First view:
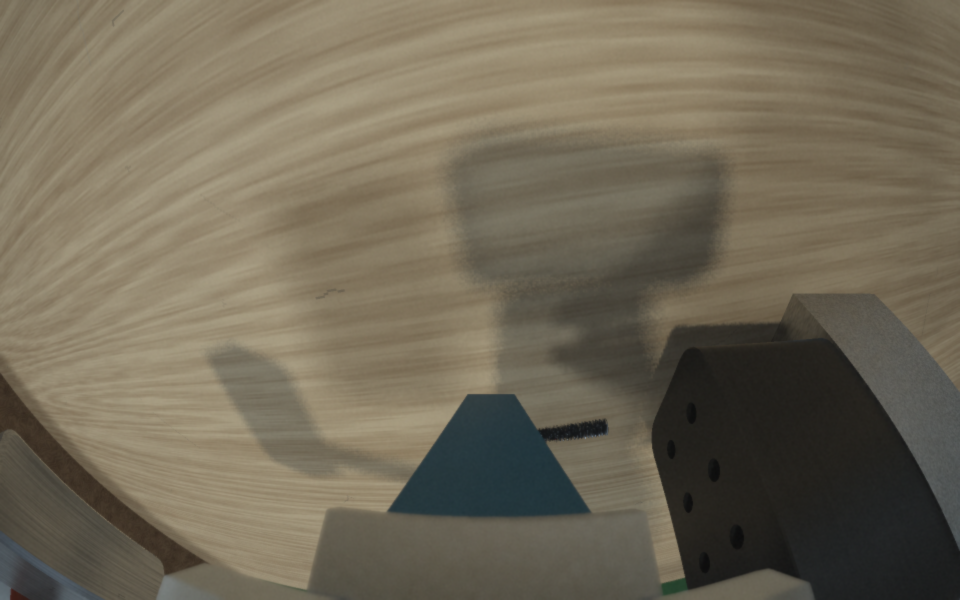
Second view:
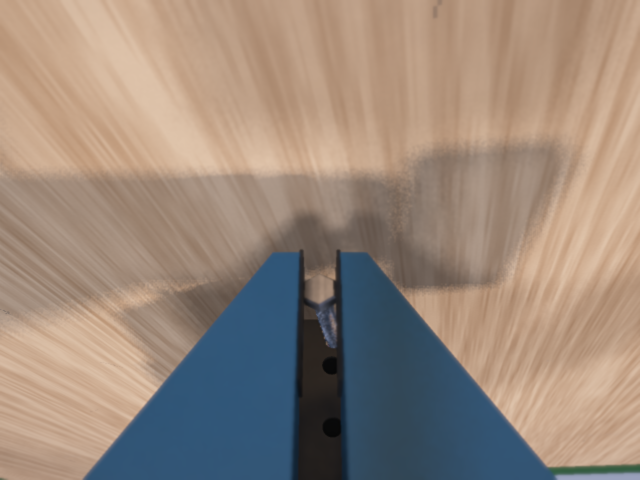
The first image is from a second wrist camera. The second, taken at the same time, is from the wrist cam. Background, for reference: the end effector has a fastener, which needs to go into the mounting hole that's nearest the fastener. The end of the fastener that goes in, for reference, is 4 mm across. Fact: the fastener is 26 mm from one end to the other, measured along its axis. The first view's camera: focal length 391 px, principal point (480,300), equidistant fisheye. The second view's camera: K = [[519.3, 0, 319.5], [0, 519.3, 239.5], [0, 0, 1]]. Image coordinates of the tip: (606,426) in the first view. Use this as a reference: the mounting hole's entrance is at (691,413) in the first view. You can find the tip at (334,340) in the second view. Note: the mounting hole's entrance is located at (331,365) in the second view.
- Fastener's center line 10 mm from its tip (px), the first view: (561,433)
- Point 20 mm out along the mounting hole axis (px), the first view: (611,420)
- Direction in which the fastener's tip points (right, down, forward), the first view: [0.99, -0.12, -0.11]
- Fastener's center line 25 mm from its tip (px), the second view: (319,290)
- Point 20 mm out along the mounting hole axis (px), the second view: (333,335)
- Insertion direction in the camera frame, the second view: [0.00, 0.55, 0.84]
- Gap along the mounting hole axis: 21.6 mm
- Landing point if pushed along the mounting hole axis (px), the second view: (332,371)
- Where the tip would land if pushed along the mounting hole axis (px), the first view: (694,418)
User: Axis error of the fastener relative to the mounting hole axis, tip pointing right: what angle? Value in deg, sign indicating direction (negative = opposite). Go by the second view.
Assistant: +8
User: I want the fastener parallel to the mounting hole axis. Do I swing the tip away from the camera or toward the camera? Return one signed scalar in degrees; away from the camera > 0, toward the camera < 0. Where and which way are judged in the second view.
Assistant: -1
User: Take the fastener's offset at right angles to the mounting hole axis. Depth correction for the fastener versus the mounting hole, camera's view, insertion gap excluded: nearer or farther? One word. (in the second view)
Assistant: farther
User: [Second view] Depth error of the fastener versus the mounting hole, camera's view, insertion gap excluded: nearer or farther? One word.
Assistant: nearer
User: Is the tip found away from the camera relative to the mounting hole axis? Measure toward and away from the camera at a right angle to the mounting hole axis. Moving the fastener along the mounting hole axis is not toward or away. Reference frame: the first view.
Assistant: No
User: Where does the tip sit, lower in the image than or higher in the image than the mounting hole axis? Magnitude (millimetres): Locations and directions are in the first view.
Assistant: Lower, 1.4 mm
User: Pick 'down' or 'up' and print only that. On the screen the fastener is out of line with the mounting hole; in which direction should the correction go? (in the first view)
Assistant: up
